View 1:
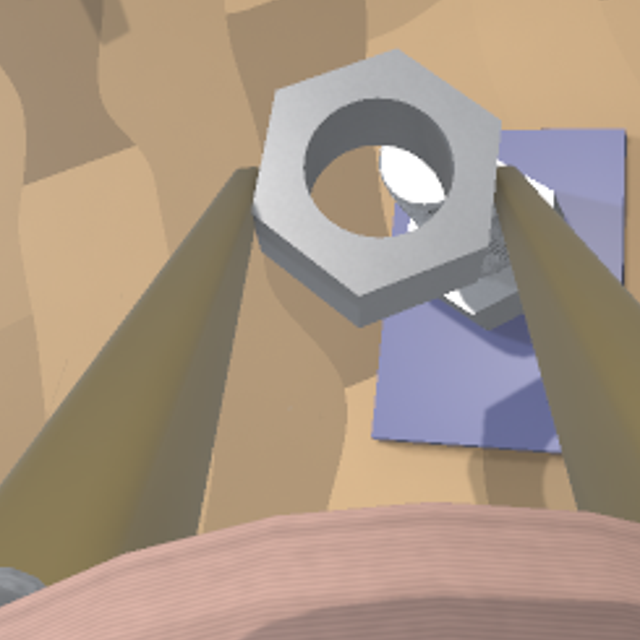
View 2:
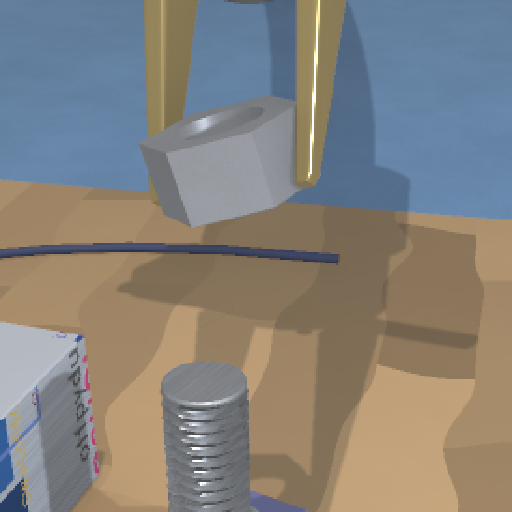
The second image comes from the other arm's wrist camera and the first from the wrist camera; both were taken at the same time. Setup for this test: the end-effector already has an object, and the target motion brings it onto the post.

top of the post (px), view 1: (427,157)
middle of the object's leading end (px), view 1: (377,208)
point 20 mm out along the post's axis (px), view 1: (399,116)
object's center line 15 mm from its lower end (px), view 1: (378,171)
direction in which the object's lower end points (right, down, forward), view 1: [-0.01, 0.45, 0.89]
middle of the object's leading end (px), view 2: (241,195)
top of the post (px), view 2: (203,380)
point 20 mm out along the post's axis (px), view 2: (199,301)
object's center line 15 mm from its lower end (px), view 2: (221,131)
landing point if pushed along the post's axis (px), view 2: (246,337)
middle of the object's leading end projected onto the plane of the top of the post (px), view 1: (434,271)
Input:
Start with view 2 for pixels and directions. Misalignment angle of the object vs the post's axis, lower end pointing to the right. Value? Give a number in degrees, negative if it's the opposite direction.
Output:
15.1
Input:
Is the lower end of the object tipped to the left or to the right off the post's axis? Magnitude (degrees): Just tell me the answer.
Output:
right, 15.1°
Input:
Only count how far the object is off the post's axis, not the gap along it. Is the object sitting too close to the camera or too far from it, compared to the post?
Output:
Too far
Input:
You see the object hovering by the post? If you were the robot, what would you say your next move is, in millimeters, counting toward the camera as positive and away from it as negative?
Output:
+19.3 mm
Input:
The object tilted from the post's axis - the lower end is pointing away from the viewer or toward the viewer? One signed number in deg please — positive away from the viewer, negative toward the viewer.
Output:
-7.3
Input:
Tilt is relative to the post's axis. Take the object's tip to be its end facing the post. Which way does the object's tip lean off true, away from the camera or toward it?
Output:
Toward
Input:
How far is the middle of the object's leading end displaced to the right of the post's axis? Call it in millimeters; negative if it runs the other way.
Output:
10.2
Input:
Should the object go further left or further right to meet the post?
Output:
left
